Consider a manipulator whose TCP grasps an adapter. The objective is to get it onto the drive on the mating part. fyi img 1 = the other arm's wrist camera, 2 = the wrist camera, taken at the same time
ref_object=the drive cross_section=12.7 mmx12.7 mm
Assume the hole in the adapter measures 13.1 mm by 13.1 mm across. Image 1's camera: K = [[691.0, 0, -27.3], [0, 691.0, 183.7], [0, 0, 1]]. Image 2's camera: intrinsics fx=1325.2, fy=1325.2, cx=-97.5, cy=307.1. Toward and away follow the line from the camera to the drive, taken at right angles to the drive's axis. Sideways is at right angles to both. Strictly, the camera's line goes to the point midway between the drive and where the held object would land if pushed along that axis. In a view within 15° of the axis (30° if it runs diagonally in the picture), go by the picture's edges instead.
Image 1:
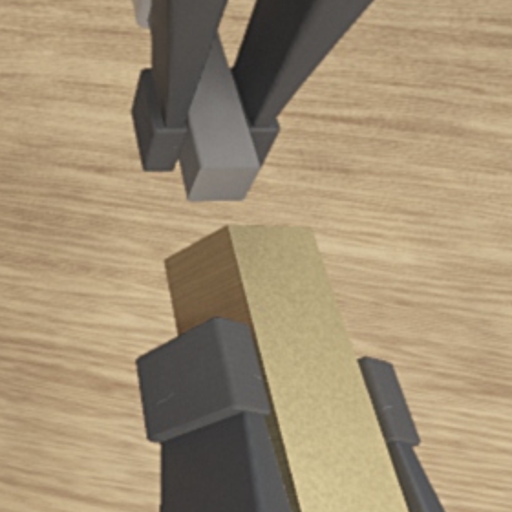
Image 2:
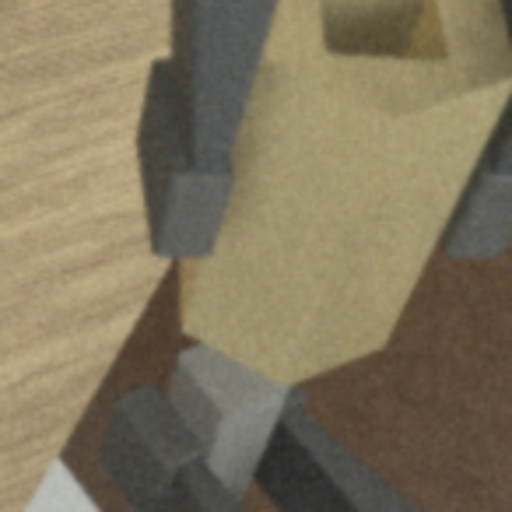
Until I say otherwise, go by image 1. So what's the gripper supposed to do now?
Roll the adapter 35° counterclockwise, as seen from its tail end. Move the adapter 2.1 mm farther from the camera. Then push it straight on.
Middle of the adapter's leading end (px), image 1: (240,261)
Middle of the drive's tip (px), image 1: (222,184)
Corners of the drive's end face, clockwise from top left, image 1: (200,167), (261,166), (243,201), (186,201)
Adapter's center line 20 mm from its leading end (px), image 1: (266,358)
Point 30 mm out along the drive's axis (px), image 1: (256,313)
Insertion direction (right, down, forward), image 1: [0.00, -0.81, 0.58]
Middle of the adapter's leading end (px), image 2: (277,295)
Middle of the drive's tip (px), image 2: (234,369)
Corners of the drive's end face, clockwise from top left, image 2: (176,355), (242,323), (294,382), (226,417)
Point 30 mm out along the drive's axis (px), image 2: (279,242)
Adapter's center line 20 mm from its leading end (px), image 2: (312,199)
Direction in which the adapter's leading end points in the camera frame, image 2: [0.00, 0.60, 0.80]
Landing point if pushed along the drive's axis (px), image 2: (248,374)
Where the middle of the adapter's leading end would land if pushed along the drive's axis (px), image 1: (219,180)
